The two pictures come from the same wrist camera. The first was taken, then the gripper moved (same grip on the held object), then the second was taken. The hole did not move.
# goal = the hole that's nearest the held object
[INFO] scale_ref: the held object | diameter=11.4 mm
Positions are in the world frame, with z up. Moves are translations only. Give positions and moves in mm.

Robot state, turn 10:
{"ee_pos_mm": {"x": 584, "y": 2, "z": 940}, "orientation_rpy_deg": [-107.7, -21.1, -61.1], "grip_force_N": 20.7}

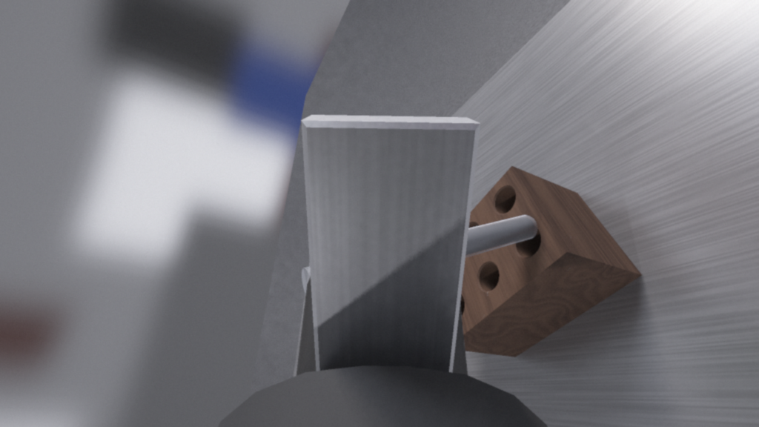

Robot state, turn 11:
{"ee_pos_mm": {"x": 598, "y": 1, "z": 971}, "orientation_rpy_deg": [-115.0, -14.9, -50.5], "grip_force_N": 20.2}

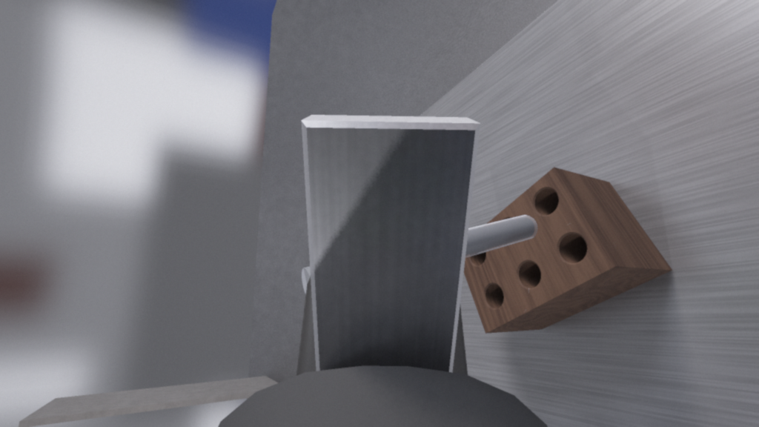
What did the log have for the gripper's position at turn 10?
{"x": 584, "y": 2, "z": 940}

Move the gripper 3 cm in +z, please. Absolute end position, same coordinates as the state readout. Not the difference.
{"x": 598, "y": 1, "z": 1001}
